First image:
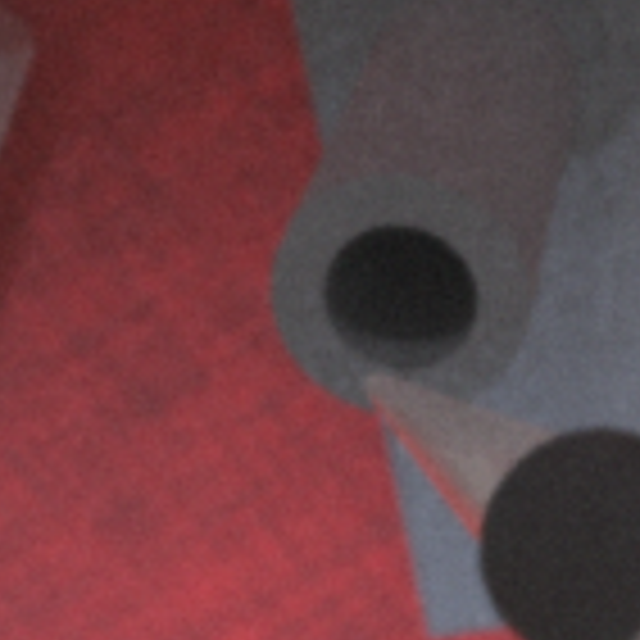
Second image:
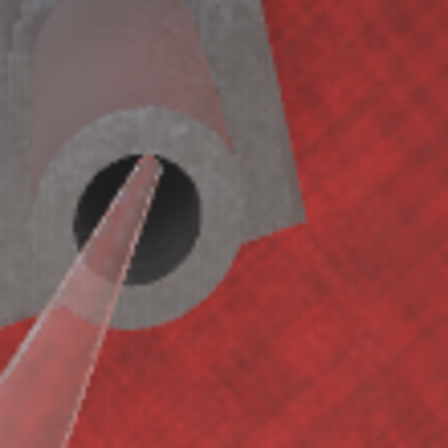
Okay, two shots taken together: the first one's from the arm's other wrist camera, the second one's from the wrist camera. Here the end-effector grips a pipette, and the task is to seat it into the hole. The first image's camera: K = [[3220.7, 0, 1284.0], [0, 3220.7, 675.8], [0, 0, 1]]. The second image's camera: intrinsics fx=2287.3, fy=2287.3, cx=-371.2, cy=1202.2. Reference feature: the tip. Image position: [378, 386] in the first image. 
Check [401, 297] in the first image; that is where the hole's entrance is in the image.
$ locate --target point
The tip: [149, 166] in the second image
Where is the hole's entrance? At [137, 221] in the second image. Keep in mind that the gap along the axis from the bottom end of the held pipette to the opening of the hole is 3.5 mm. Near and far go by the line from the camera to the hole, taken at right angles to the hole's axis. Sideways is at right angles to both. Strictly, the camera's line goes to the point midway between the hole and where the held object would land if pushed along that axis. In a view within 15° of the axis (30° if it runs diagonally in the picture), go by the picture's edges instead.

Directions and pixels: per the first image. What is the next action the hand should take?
Tilt the pipette's back end 12 degrees left and 16 degrees farther from the camera, pivoting on its tip. Move the pipette 0.0041 m closer to the camera. Then slide it straight in.
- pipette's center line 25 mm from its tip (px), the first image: [472, 454]
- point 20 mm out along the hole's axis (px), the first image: [359, 418]
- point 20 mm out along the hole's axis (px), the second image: [149, 307]
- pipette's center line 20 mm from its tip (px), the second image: [71, 329]
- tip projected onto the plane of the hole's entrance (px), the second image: [147, 154]
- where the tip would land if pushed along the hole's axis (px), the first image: [385, 366]
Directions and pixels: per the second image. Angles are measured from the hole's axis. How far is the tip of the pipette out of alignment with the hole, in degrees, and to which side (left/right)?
13 degrees, right
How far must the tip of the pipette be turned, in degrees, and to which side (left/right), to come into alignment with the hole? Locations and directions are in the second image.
13 degrees, left
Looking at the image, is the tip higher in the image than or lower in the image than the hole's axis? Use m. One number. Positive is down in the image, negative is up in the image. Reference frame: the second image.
-0.0041
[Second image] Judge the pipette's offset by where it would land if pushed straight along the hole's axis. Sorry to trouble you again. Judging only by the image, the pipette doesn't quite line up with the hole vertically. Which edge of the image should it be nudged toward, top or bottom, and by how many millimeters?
Bottom, 4.1 mm
